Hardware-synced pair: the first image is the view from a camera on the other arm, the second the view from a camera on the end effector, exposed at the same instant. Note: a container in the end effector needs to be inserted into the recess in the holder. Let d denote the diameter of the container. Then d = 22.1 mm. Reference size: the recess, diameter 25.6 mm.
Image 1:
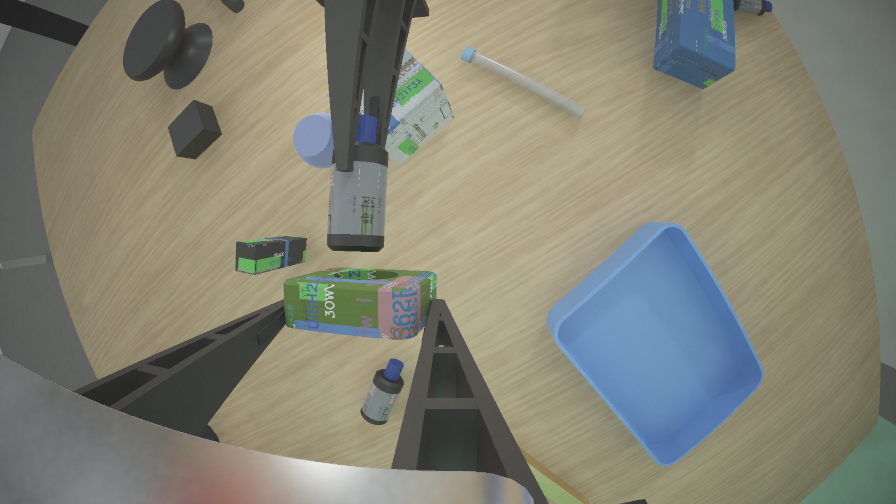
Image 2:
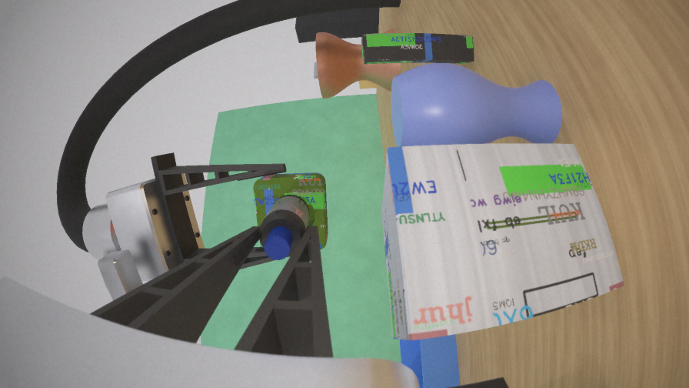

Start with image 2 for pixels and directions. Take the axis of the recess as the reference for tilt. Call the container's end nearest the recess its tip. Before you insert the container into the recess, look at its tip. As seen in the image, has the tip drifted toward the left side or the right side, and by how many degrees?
The left side, 4 degrees
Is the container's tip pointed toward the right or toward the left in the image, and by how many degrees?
Toward the left, 4°
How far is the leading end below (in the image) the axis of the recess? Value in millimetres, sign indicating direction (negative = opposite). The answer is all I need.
-4.6
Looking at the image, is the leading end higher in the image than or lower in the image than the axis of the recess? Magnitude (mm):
4.6 mm higher
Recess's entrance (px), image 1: x=366, y=274
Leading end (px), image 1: x=355, y=251
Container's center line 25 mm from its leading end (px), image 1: x=358, y=186
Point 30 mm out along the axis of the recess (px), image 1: x=367, y=195
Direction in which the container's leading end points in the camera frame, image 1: [-0.03, 1.00, 0.02]
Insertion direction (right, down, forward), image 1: [-0.02, 1.00, 0.09]
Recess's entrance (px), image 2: x=294, y=214
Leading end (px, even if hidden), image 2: x=291, y=211
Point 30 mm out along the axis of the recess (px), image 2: x=284, y=232
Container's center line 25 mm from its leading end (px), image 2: x=285, y=226
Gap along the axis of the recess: 8.8 mm
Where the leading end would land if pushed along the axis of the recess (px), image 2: x=293, y=207
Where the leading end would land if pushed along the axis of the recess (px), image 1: x=355, y=274
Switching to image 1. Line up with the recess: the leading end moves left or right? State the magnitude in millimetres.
4.3 mm right
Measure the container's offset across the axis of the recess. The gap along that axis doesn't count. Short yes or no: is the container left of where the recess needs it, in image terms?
Yes
